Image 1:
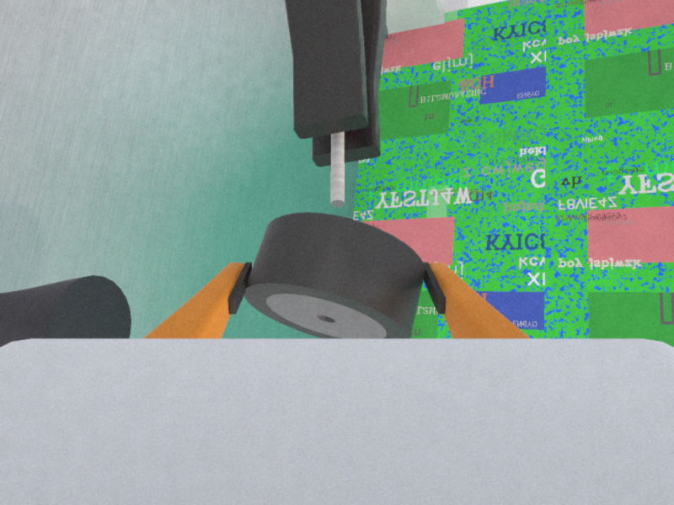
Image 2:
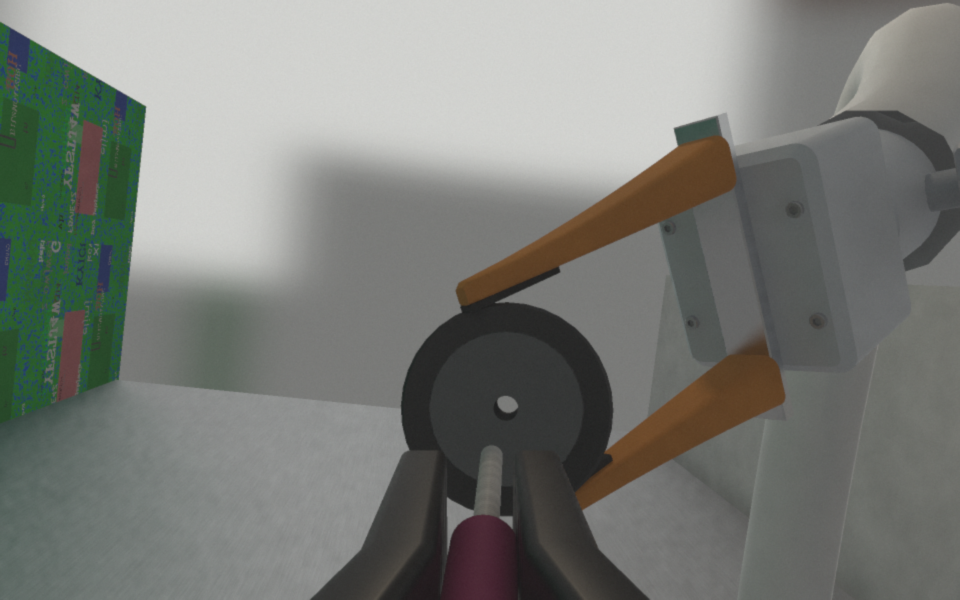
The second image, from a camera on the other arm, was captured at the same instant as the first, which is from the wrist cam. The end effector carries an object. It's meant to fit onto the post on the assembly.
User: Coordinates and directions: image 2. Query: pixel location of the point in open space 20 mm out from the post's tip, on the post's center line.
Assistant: (494, 417)
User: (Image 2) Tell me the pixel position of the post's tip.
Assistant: (491, 455)
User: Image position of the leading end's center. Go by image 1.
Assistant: (345, 252)
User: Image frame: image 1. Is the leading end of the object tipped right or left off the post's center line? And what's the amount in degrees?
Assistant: 15° right
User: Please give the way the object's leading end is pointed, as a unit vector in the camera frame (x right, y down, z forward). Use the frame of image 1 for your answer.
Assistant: [0.27, -0.89, 0.37]
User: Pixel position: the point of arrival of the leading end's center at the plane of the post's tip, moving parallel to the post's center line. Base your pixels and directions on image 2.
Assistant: (504, 441)
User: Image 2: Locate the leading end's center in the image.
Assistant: (505, 408)
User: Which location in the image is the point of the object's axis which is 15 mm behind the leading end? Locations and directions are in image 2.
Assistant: (507, 403)
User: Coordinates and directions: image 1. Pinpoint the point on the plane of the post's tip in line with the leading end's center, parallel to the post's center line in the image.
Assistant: (344, 198)
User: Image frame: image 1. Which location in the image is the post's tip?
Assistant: (337, 203)
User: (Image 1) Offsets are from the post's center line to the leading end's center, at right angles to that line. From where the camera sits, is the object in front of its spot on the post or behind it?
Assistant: in front
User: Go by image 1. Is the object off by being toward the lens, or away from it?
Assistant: Toward the lens, 3 mm.
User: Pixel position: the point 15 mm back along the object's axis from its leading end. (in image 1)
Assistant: (331, 300)
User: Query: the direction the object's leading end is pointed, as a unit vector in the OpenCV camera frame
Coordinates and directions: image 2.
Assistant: [-0.07, -0.08, -0.99]
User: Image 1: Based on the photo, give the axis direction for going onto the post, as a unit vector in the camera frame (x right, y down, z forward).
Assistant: [0.00, -0.90, 0.44]
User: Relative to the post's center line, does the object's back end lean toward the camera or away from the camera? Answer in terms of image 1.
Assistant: away
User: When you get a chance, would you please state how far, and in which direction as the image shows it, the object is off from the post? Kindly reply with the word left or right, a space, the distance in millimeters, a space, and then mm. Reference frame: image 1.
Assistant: right 2 mm
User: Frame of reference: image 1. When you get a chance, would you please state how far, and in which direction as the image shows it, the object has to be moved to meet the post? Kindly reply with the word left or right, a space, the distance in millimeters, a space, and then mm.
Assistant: left 2 mm
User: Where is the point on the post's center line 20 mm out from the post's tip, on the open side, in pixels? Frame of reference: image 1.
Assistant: (337, 263)
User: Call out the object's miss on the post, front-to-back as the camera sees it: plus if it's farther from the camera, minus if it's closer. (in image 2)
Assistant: -3 mm
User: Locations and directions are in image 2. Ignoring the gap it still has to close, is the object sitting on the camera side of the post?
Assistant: Yes
